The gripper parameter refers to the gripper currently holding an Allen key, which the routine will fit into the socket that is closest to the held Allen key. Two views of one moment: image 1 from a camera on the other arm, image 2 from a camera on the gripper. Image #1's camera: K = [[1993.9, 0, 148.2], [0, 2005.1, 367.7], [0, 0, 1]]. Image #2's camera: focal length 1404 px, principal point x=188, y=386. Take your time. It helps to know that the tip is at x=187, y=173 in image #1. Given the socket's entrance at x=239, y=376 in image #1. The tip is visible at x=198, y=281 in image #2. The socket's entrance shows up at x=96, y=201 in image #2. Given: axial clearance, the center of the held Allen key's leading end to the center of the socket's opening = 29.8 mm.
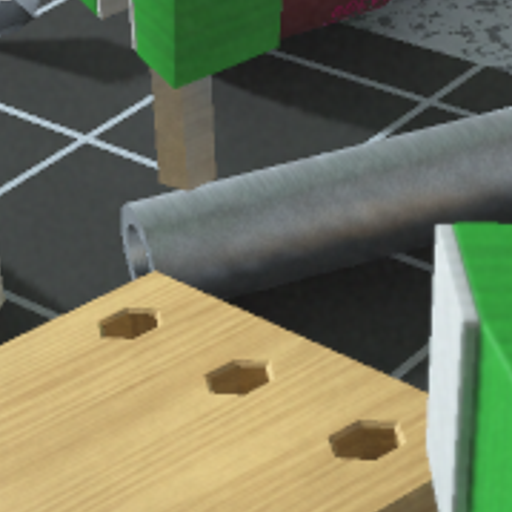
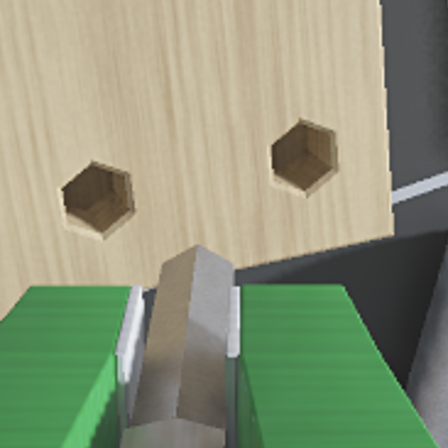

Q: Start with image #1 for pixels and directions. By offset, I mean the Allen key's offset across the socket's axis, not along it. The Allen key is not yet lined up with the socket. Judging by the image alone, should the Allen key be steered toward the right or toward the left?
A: Toward the right

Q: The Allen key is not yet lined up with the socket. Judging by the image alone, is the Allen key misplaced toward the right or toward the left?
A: Toward the left

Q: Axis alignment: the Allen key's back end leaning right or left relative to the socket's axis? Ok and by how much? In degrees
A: Right, 6 deg

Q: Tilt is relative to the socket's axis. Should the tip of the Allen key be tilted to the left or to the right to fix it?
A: The tip should be tilted to the right.

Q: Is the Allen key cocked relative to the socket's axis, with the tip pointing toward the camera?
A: No

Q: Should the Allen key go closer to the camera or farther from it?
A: Closer

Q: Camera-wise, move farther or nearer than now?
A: Nearer

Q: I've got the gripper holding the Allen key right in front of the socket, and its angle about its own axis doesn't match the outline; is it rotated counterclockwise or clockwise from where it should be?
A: It's rotated 7° clockwise from where it should be.

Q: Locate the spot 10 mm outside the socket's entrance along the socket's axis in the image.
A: x=227, y=314

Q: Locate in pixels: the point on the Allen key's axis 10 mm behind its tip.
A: x=183, y=114

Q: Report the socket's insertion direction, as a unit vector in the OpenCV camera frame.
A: [0.18, 0.87, 0.47]

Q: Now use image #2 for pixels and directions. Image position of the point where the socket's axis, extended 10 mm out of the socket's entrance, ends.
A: x=113, y=225

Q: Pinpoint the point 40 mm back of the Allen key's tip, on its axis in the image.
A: x=179, y=441

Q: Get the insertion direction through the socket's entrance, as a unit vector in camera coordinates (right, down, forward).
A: [-0.26, -0.41, 0.87]

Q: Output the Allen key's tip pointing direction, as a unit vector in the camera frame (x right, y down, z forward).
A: [0.04, -0.40, 0.92]

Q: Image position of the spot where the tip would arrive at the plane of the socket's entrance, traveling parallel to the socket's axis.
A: x=136, y=200

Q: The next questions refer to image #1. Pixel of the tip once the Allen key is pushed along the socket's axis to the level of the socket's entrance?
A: x=223, y=363
